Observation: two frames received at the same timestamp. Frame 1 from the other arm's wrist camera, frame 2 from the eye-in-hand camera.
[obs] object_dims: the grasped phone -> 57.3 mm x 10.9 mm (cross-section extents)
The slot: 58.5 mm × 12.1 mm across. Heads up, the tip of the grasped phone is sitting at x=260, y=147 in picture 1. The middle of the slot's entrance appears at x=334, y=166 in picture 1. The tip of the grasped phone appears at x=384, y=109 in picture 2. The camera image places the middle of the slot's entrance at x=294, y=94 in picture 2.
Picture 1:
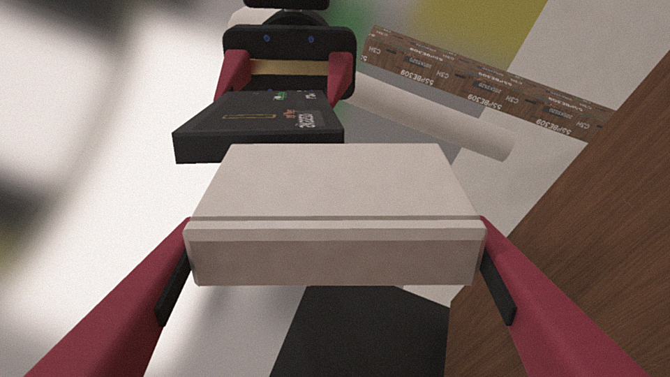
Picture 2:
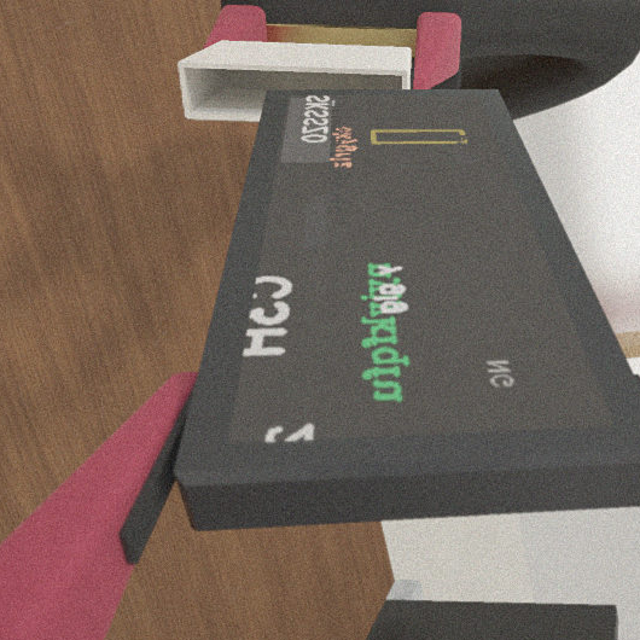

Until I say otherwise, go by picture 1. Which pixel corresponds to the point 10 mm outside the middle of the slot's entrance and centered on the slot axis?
x=334, y=152
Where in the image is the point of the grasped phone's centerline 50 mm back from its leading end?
x=269, y=120
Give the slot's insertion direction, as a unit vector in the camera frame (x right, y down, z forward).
[0.00, 0.50, -0.87]
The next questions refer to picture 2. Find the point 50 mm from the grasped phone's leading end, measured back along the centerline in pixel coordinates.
x=395, y=206
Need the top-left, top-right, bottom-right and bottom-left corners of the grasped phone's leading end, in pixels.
x=272, y=92, x=492, y=92, x=489, y=124, x=276, y=125
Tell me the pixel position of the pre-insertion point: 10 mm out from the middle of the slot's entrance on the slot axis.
x=288, y=102
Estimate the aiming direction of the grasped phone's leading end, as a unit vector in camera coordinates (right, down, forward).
[-0.09, -0.63, 0.77]
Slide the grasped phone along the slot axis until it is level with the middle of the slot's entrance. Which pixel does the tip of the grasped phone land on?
x=386, y=97
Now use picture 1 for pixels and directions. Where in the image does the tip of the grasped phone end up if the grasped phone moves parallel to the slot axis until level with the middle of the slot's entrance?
x=252, y=166
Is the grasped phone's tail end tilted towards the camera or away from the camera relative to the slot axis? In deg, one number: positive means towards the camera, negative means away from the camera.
-11
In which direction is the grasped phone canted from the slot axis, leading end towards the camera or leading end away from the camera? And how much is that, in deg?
Towards, 11°
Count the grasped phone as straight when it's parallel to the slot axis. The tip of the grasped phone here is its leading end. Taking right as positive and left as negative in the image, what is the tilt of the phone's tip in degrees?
3°
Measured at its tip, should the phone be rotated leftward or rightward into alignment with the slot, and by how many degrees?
Leftward, 3°
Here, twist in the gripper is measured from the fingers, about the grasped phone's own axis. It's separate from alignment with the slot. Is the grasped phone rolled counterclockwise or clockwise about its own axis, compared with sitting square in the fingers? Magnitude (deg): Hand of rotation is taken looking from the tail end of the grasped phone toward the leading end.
Clockwise, 1°
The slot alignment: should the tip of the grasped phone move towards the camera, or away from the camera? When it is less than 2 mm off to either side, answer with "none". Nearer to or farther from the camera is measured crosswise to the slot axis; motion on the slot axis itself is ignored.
Towards
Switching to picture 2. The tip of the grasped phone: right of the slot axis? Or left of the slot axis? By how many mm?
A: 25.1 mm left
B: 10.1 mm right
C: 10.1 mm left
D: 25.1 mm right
D
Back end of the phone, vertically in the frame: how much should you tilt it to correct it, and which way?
10°, up
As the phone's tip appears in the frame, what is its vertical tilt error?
Tip tilted up
